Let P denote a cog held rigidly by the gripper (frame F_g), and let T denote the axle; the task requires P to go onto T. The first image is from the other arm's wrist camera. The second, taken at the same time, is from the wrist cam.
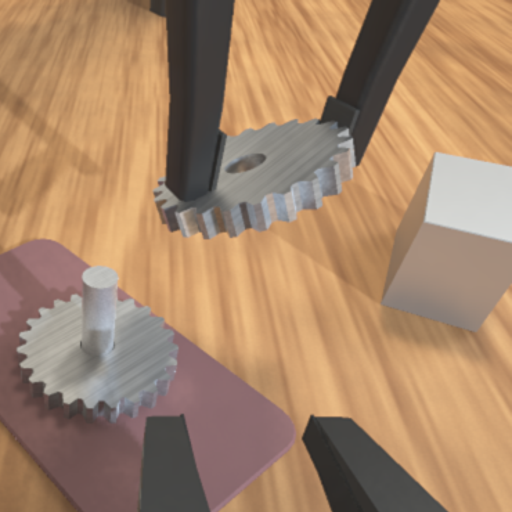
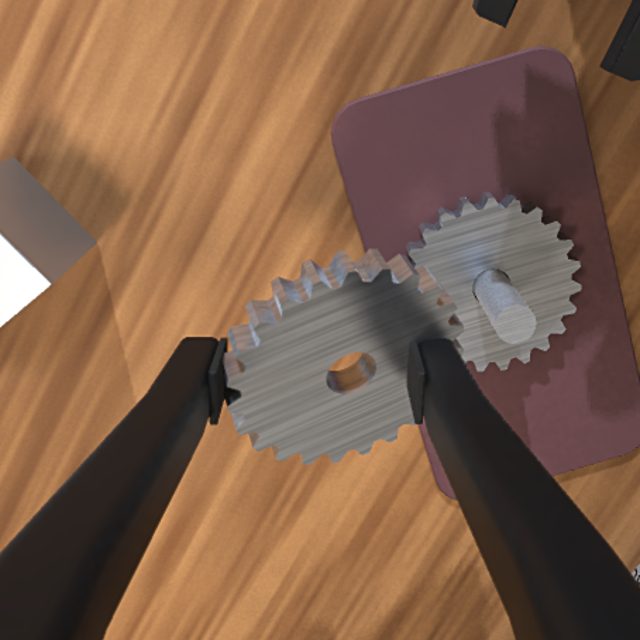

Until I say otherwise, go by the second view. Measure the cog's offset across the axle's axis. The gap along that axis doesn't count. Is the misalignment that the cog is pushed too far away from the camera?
No

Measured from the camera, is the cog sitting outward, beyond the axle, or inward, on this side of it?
Inward

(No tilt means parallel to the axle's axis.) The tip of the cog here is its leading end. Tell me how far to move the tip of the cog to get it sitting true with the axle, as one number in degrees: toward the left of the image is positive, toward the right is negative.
-10°

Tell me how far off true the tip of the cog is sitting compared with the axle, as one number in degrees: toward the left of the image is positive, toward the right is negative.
10°

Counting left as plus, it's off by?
40.9 mm

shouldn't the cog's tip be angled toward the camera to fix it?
no

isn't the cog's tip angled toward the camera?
yes
